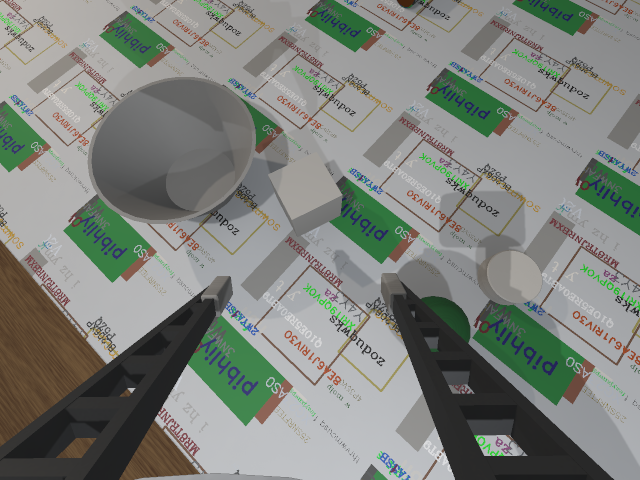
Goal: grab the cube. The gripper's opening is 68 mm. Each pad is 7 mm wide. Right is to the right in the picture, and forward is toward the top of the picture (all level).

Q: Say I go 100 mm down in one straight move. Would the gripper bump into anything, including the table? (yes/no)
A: no
